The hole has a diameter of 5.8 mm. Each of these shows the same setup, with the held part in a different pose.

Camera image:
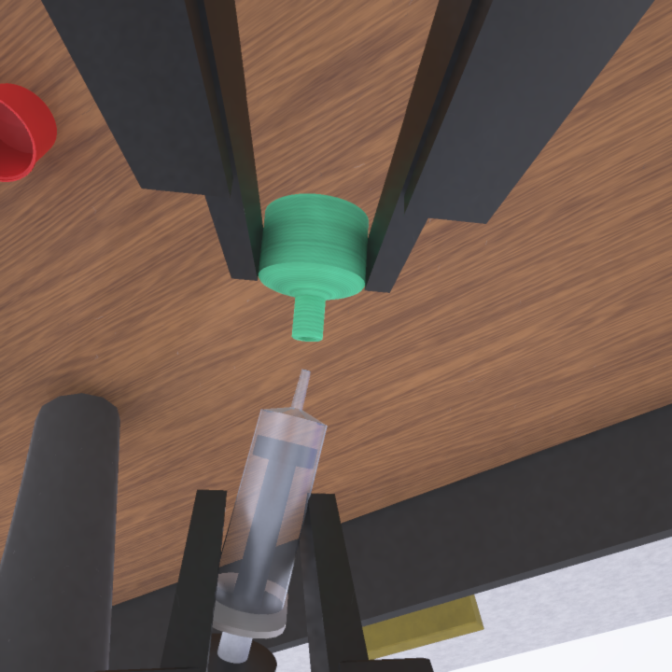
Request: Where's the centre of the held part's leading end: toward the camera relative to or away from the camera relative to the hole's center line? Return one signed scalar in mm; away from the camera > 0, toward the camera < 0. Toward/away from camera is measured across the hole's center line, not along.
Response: +1.0
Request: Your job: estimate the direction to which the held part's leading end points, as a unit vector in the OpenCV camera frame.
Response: [0.23, -0.94, 0.23]
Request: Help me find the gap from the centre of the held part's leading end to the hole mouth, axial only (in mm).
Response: 10.4 mm

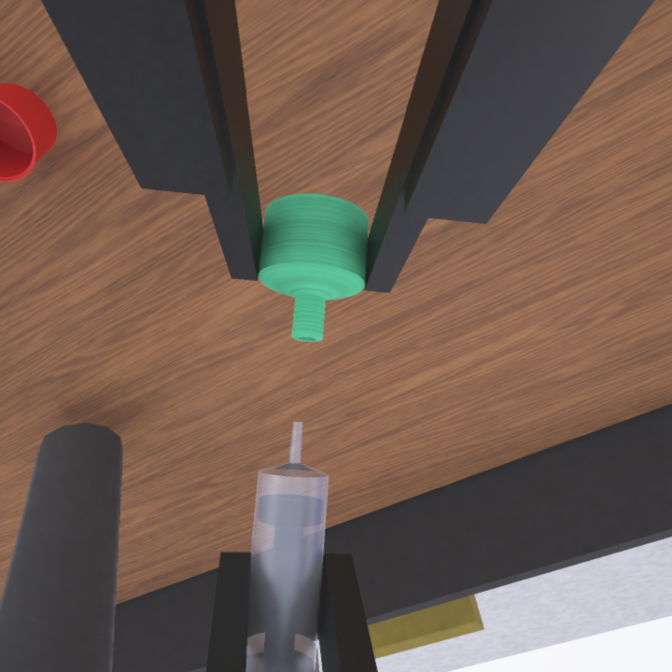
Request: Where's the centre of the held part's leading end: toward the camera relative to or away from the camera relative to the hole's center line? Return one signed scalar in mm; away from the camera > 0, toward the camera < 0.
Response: -0.1
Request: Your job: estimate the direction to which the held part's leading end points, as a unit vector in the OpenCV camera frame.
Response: [0.07, -0.98, 0.20]
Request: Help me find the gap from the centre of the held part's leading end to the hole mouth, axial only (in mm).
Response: 27.0 mm

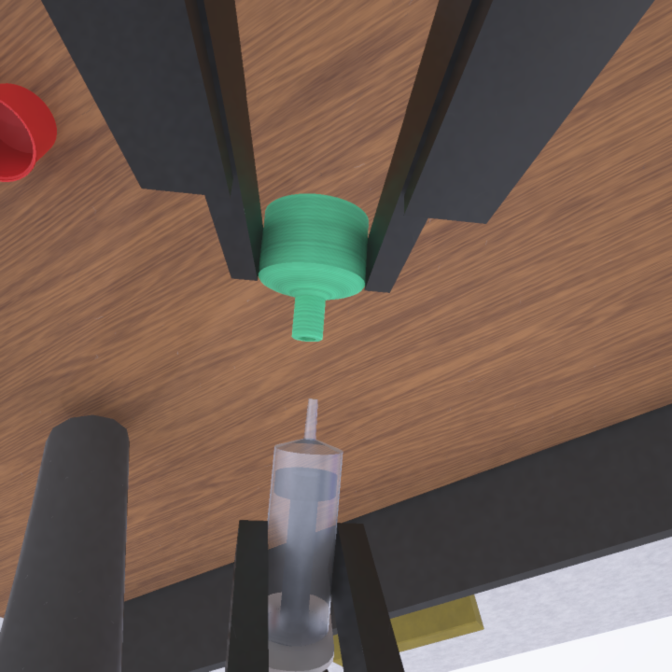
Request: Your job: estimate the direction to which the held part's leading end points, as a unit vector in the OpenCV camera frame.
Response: [0.08, -0.99, 0.10]
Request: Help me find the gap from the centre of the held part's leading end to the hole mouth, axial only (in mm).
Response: 19.5 mm

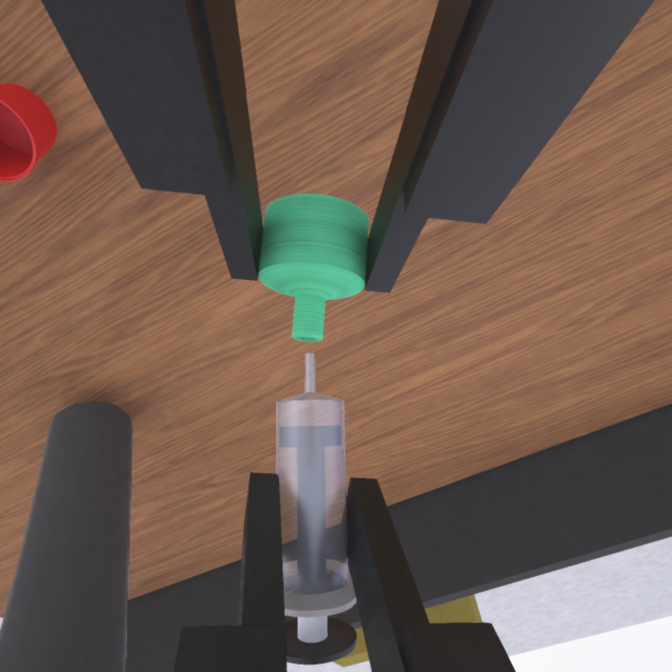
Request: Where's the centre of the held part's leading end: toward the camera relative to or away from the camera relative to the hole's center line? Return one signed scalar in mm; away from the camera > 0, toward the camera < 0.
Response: +0.2
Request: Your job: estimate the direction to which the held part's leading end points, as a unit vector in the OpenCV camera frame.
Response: [-0.02, -0.98, 0.18]
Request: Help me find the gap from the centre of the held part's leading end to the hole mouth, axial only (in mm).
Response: 4.7 mm

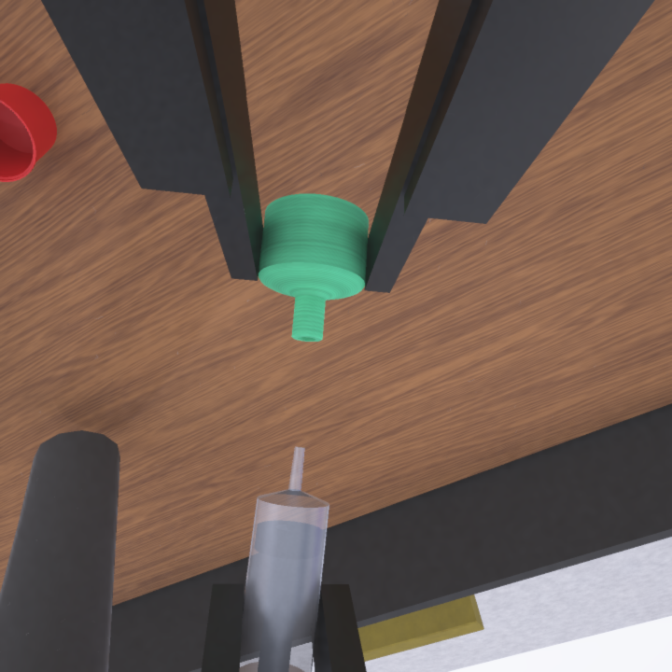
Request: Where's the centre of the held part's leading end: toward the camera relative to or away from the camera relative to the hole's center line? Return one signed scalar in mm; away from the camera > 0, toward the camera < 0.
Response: -3.0
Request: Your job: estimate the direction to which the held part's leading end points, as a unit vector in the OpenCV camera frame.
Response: [0.11, -0.97, 0.20]
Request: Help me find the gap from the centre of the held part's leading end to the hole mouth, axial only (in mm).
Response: 34.6 mm

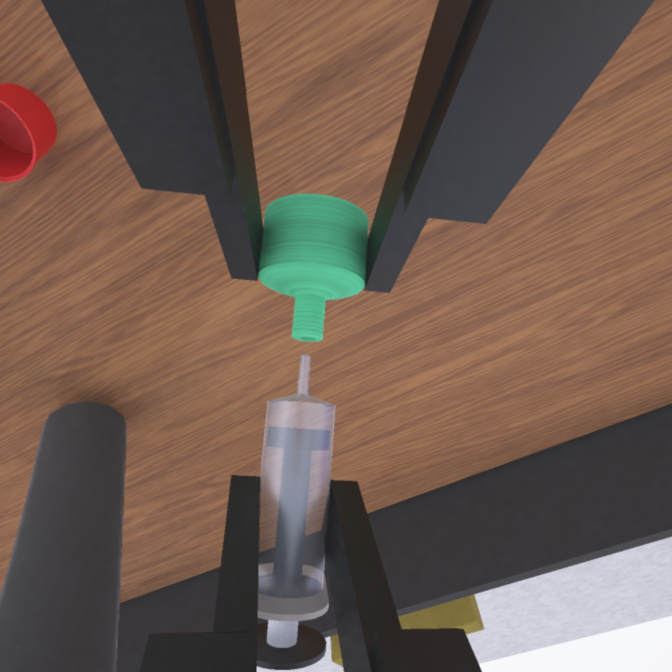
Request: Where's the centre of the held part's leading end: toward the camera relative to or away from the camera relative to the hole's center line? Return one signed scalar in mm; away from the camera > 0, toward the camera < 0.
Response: 0.0
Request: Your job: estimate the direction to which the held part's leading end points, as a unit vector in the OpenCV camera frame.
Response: [0.07, -0.98, 0.20]
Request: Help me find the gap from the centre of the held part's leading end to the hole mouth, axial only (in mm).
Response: 5.5 mm

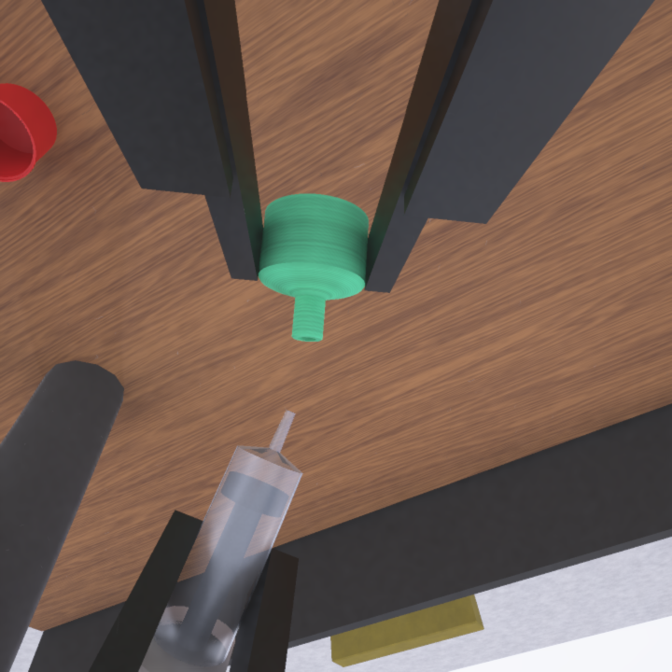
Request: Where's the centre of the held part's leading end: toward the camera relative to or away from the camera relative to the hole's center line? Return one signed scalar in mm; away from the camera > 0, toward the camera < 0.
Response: -1.5
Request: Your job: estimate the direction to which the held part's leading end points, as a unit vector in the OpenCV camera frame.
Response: [0.38, -0.89, 0.24]
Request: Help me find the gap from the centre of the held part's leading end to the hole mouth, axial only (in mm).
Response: 24.1 mm

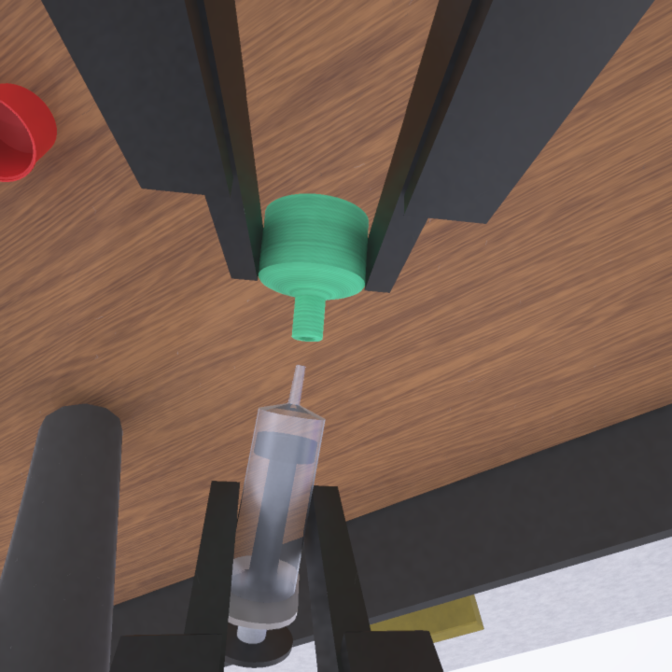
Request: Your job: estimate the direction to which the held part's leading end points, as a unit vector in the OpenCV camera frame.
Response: [0.17, -0.98, 0.10]
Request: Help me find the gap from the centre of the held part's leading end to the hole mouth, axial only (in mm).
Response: 8.9 mm
